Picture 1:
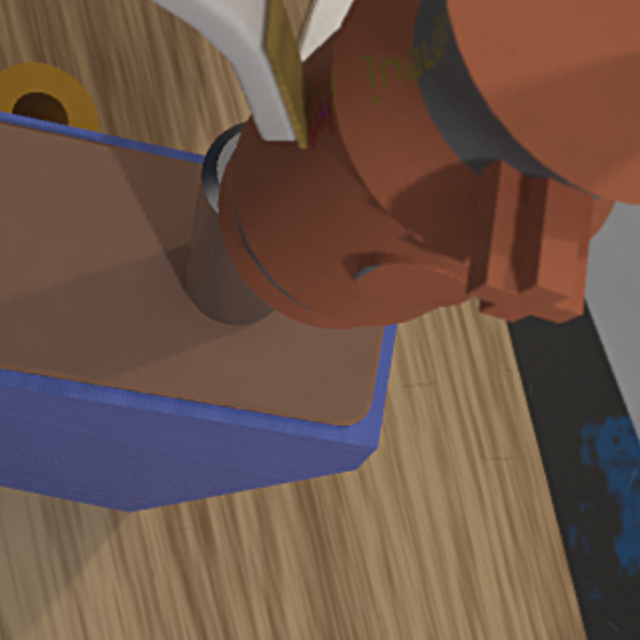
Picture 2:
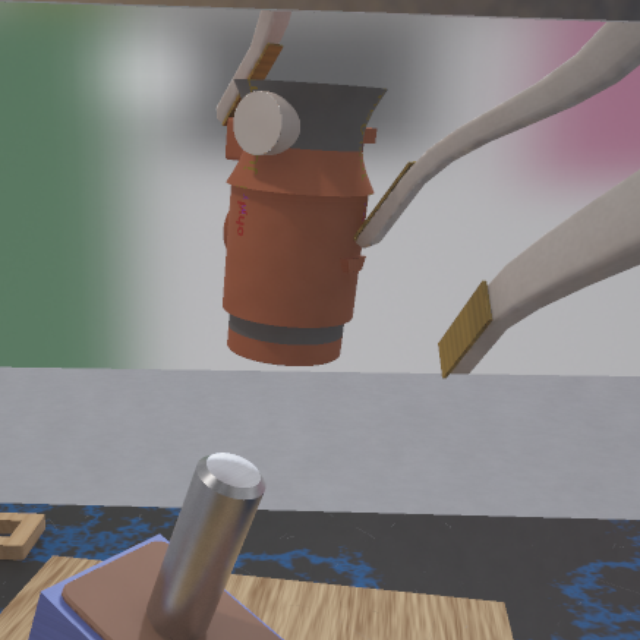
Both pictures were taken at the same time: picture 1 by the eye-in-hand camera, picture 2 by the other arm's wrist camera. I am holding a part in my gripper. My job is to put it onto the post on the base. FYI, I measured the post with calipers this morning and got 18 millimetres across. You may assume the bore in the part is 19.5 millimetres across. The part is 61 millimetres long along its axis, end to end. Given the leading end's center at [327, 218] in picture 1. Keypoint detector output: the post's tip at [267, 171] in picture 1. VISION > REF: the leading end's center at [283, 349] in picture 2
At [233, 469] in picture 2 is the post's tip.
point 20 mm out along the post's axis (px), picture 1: [283, 115]
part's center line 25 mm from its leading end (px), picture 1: [423, 153]
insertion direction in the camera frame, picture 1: [-0.31, 0.34, 0.89]
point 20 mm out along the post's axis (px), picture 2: [259, 402]
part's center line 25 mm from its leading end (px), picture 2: [293, 247]
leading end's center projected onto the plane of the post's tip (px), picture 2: [249, 438]
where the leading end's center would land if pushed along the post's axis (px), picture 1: [299, 283]
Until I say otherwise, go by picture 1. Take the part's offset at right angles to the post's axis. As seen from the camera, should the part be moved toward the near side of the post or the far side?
far
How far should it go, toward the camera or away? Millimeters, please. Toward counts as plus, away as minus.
-14.5 mm
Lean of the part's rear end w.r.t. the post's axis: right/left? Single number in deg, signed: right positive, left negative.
16
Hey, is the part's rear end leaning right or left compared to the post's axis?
right
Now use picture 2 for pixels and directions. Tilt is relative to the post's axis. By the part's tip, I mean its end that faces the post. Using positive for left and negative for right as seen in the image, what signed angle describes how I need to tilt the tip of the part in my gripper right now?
15°
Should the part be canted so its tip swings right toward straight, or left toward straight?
Left
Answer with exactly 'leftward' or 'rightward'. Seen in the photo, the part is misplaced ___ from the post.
rightward
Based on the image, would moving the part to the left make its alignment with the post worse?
No
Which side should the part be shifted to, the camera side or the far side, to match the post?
The camera side, 17.3 mm.
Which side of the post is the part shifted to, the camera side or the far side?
The far side, 17.3 mm.
